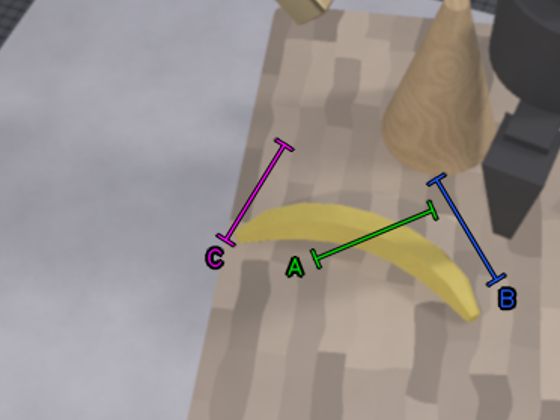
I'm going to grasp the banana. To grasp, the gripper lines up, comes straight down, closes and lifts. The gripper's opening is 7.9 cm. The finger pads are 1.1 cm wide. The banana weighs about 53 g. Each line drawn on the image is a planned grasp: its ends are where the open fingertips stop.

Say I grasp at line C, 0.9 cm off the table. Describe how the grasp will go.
It slips out as the fingers close.
